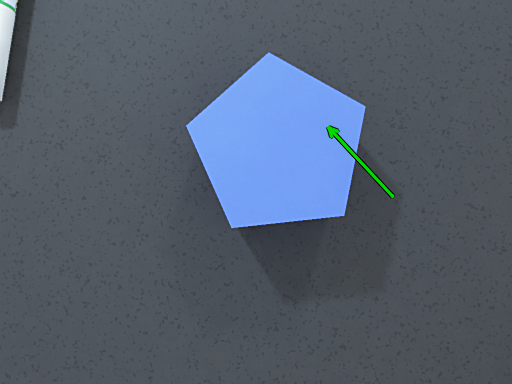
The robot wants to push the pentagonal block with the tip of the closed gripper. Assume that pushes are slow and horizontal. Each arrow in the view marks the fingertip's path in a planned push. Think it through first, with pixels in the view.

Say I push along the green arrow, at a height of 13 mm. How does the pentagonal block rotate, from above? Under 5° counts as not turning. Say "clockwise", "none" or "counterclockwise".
Center of mass: (276, 152)
Path: (392, 196) to (329, 127)
Looking along the push, its line passes 24 mm right of the center of mass.
Pushing on the right turns it counterclockwise.
Answer: counterclockwise
